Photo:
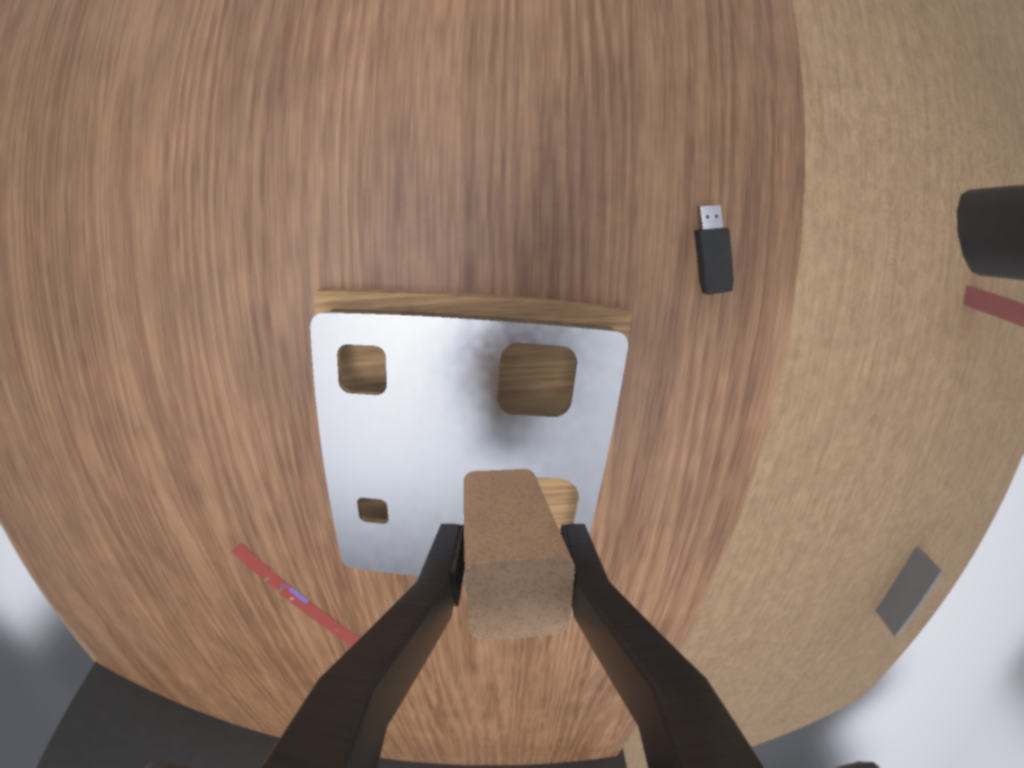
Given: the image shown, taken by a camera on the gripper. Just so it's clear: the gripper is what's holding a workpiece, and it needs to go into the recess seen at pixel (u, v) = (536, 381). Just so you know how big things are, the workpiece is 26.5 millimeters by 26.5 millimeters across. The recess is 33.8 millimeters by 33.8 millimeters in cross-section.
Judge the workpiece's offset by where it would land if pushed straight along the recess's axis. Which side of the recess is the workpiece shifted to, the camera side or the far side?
The far side, 28.4 mm.

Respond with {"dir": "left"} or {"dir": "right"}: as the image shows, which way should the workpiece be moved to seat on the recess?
{"dir": "right"}

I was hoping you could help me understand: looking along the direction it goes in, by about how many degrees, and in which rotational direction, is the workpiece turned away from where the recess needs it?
4° counterclockwise

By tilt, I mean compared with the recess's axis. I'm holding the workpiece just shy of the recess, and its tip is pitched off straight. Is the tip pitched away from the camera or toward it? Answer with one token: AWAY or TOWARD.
AWAY

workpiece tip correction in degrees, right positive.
6

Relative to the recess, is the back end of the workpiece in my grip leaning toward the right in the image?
Yes

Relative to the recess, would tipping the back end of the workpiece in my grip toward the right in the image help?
No
